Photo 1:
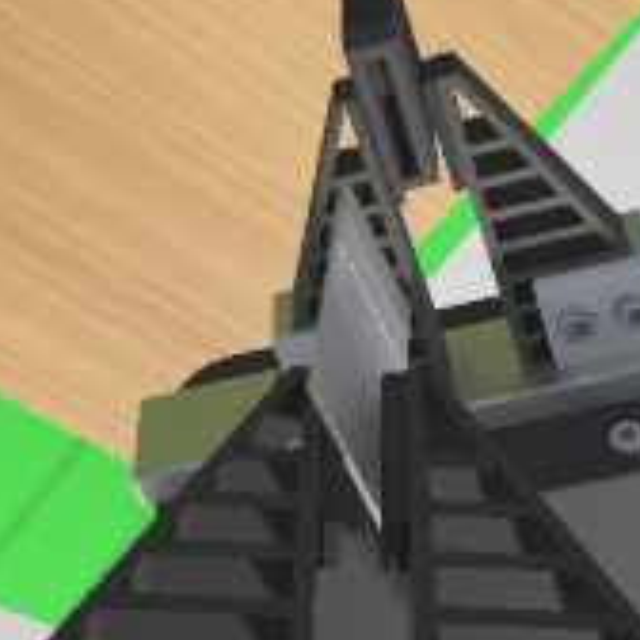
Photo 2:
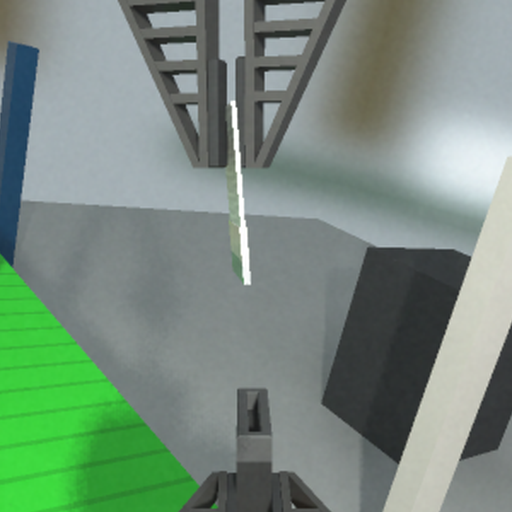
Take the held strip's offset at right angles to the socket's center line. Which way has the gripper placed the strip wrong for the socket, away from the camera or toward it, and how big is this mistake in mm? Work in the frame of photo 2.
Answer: Away from the camera, 2 mm.
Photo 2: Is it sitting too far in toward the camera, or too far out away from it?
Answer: Too far out away from it
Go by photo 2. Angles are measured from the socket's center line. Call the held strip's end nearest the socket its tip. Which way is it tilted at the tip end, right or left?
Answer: right
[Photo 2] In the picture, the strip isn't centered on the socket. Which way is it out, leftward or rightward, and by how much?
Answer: Leftward, 2 mm
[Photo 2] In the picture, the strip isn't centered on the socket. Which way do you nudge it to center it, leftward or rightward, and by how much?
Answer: Rightward, 2 mm
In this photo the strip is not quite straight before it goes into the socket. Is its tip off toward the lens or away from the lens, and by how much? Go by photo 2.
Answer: Toward the lens, 5°
